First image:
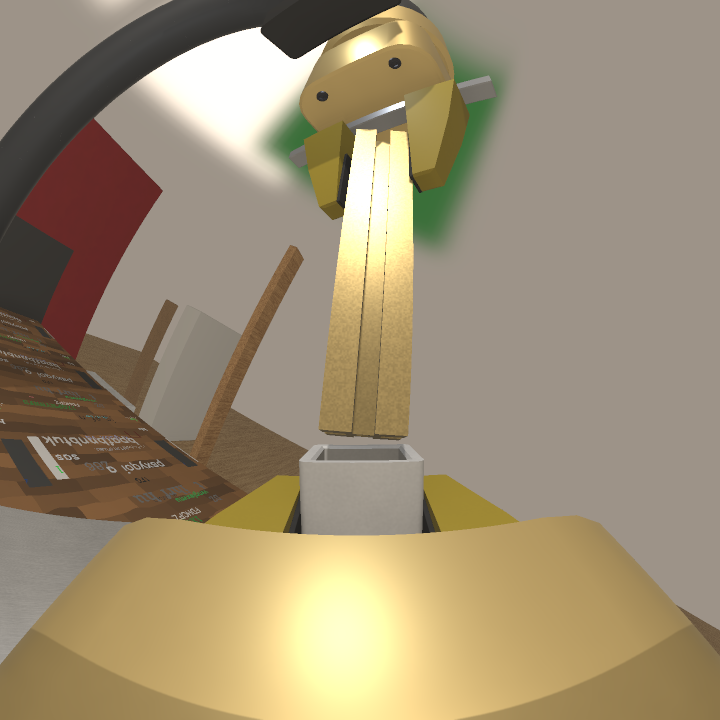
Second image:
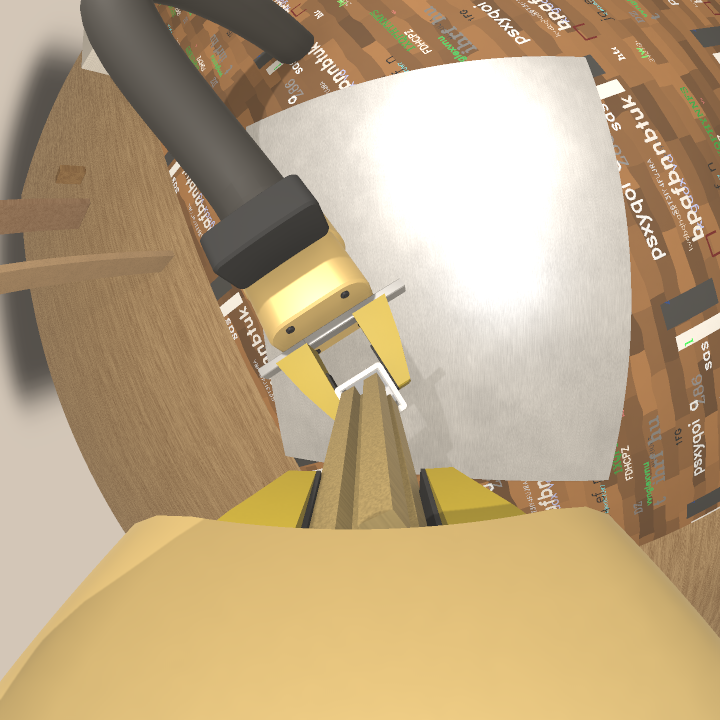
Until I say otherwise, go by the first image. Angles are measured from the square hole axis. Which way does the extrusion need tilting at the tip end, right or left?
Right
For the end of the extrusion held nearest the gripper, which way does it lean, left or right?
right
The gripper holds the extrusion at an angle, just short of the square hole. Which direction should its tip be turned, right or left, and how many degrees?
Right, 5 degrees
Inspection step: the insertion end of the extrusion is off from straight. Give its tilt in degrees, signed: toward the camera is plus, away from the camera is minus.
10°
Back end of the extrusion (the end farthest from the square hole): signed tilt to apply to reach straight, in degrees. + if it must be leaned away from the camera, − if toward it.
-10°
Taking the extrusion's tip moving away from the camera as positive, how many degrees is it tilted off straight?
-10°
